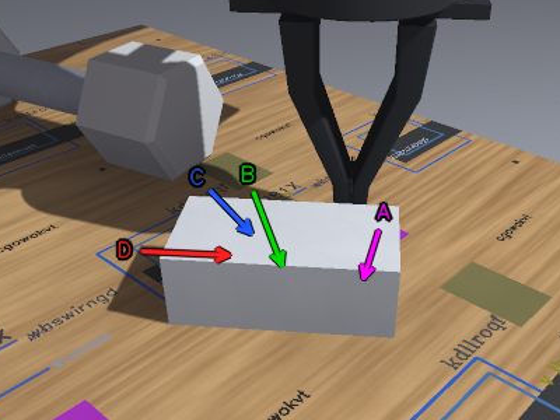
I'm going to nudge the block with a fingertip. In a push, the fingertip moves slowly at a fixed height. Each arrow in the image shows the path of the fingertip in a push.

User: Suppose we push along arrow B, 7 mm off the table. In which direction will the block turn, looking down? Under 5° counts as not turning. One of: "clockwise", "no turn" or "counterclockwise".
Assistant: no turn
